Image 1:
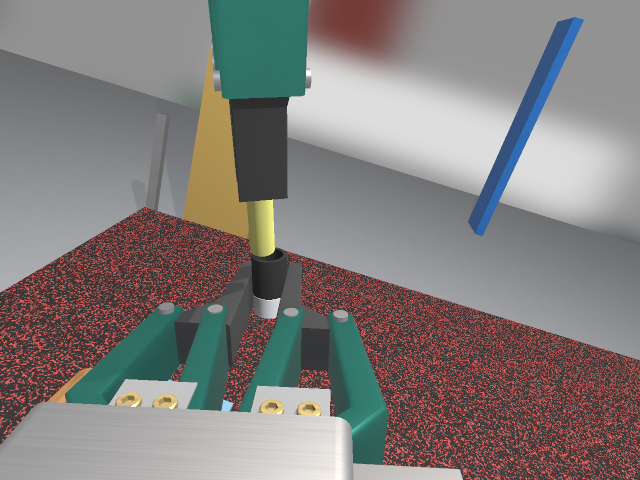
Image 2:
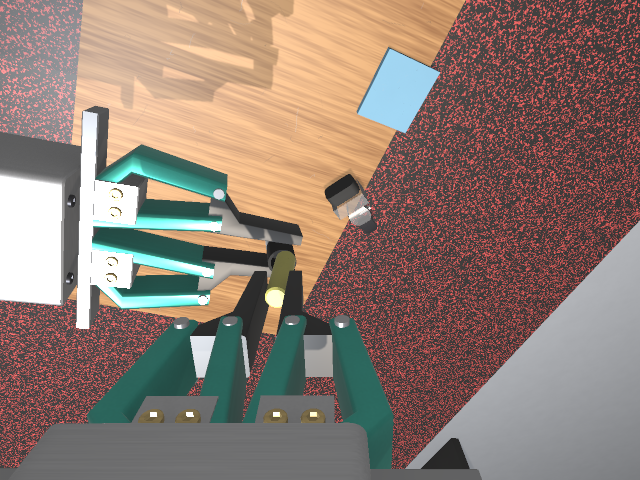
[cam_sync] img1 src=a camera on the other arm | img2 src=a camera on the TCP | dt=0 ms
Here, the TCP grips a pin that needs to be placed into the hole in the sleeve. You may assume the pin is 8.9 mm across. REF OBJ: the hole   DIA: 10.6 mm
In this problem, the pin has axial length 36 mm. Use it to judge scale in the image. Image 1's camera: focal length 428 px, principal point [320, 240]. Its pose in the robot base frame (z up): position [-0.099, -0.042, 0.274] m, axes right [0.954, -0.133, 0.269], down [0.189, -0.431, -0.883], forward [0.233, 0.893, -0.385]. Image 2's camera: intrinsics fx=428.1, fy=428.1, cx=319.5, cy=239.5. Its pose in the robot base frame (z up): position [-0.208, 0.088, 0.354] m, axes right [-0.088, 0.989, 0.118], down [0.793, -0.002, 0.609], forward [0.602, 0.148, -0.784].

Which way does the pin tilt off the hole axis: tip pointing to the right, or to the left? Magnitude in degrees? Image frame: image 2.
Right, 11 deg
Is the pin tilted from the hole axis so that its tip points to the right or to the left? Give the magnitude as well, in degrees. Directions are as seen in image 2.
Right, 11 deg
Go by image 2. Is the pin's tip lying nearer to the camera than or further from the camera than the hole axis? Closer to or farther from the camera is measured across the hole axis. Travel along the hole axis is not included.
Nearer
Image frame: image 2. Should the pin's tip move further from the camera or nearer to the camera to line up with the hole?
Further
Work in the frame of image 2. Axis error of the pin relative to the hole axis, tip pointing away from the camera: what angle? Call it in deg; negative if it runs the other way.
3
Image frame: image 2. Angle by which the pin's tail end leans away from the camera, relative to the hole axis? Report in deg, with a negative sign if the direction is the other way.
-3
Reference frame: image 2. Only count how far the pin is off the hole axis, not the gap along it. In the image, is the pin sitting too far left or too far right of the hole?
Right
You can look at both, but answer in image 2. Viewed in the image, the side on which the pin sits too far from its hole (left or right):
Right
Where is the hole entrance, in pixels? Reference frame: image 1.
[269, 254]
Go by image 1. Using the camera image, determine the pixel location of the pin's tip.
[262, 250]
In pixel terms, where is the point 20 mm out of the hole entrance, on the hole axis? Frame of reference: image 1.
[267, 202]
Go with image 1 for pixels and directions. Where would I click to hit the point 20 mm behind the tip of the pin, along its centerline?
[259, 204]
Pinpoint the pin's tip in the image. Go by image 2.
[285, 259]
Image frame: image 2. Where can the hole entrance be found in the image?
[282, 262]
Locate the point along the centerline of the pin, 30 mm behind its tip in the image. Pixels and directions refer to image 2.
[278, 290]
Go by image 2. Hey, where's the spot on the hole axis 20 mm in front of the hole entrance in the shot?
[286, 284]
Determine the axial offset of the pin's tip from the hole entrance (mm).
0.8 mm
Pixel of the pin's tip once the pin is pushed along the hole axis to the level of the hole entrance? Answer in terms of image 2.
[285, 258]
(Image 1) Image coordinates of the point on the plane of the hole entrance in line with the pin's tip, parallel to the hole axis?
[262, 252]
